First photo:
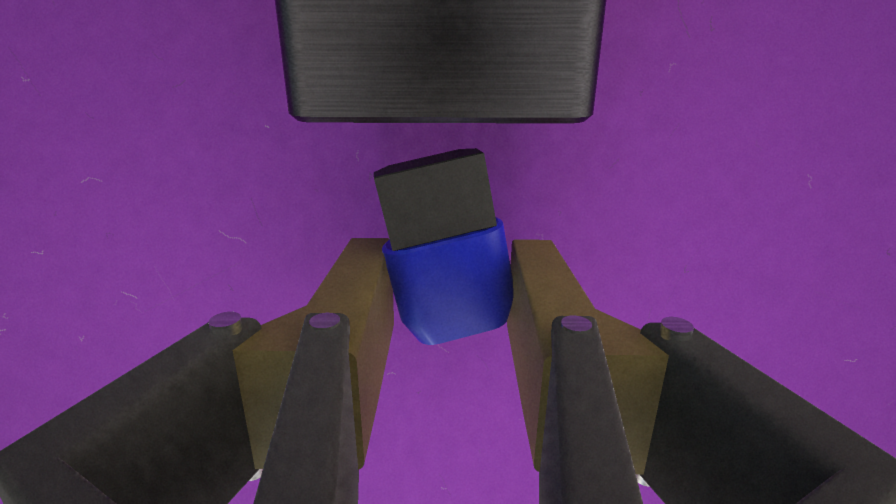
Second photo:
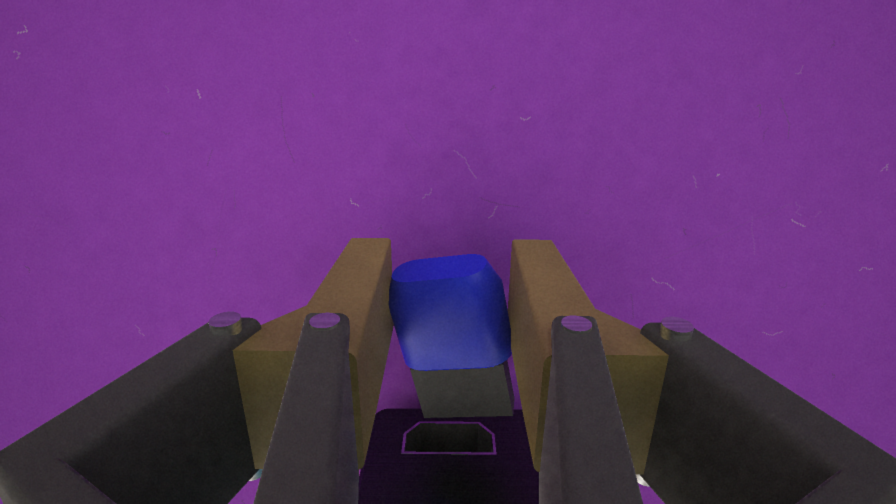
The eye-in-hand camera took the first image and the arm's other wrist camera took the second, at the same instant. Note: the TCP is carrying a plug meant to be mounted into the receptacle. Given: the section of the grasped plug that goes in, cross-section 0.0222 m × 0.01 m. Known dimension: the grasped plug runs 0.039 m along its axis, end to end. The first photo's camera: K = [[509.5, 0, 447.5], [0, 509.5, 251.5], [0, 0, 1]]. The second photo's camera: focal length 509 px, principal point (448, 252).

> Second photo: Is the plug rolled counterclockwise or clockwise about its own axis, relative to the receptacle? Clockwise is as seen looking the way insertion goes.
clockwise
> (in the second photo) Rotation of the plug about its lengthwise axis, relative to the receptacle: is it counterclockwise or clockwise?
clockwise
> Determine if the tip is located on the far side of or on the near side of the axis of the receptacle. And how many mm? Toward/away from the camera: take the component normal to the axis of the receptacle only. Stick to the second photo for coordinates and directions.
0.8 mm to the near side
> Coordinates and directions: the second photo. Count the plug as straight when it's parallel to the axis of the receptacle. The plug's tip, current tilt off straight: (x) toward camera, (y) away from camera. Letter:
y
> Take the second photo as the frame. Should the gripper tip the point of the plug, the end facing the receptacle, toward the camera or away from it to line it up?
Toward the camera
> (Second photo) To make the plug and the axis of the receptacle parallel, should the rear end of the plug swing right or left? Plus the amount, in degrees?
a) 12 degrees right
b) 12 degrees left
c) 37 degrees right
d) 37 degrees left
a
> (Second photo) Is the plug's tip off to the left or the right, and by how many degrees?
The right, 12°
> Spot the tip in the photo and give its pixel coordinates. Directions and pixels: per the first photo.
(426, 160)
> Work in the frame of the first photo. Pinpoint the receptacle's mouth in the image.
(453, 99)
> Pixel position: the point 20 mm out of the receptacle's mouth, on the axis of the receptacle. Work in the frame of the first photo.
(452, 197)
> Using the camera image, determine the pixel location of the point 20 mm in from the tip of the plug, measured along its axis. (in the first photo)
(445, 250)
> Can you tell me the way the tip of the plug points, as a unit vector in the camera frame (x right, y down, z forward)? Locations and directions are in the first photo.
[-0.20, -0.92, -0.35]
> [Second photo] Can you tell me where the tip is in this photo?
(470, 402)
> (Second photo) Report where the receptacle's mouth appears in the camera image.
(449, 437)
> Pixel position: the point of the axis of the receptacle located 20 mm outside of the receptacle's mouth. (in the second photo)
(449, 373)
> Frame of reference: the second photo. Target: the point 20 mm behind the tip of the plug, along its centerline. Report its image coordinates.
(455, 338)
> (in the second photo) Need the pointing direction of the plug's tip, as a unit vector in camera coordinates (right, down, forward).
[0.20, 0.89, 0.42]
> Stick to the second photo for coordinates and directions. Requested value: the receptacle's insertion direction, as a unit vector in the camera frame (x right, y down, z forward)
[0.00, 0.92, 0.38]
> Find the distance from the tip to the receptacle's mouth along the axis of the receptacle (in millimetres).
11.9
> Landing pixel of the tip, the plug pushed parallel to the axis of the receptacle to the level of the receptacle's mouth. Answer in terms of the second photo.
(469, 440)
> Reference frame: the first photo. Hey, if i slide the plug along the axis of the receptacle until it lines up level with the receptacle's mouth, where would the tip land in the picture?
(425, 100)
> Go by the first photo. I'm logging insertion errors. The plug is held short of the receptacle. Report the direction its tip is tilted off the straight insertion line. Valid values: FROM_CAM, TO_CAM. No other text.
FROM_CAM
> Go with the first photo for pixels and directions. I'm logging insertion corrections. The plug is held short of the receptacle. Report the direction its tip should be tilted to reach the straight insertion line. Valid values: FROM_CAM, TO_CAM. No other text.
TO_CAM
